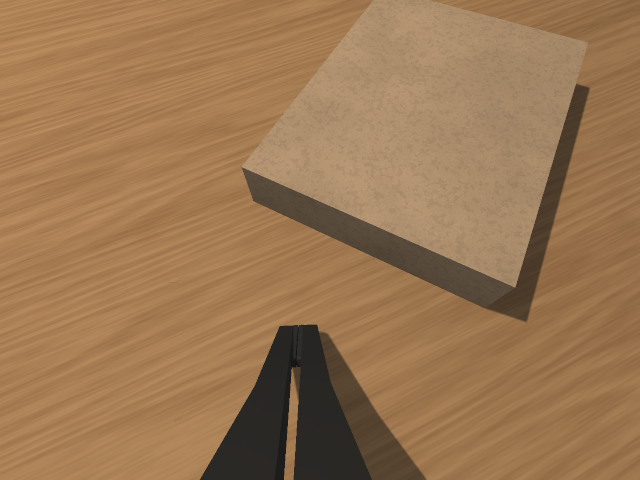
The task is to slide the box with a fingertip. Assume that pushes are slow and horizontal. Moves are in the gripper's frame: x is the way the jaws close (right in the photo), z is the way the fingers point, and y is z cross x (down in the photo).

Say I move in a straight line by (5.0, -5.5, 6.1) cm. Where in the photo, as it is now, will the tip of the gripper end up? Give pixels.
(395, 160)

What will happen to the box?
It slides along with almost no turn.
